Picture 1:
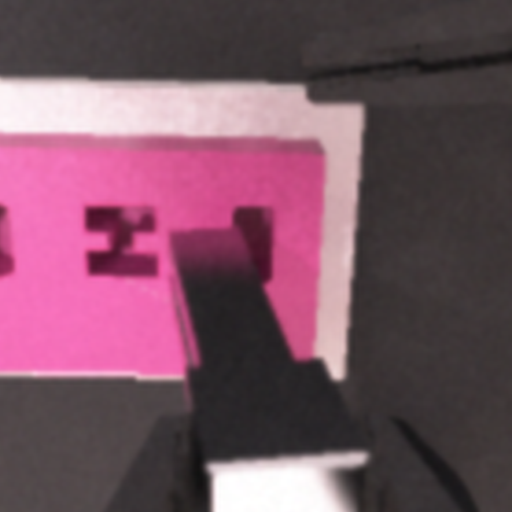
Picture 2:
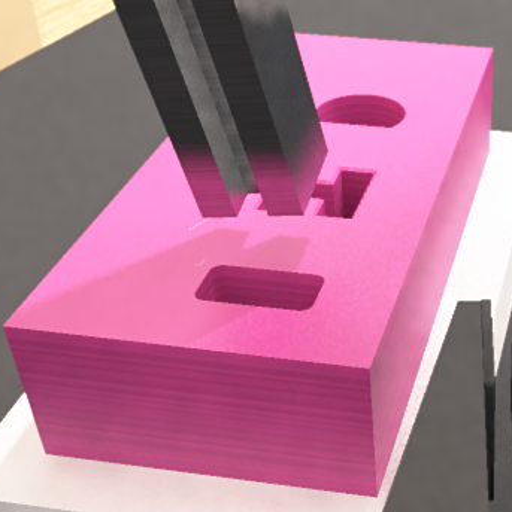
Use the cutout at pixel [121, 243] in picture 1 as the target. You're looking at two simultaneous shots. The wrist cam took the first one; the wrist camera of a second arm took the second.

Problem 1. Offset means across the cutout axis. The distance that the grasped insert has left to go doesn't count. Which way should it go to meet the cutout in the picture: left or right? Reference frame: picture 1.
Left
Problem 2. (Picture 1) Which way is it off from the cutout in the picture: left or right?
Right
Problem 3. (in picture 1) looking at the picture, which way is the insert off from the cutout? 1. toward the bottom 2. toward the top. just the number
1
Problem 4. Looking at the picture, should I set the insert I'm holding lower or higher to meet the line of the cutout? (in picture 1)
higher
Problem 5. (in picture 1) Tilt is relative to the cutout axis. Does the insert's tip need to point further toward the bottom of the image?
Yes
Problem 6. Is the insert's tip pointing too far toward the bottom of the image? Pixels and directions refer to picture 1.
No
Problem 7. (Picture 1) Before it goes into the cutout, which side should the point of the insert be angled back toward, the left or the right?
It should be angled back toward the right.
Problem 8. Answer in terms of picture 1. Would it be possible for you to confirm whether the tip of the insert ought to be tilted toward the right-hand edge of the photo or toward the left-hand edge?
It ought to be tilted toward the right-hand edge.
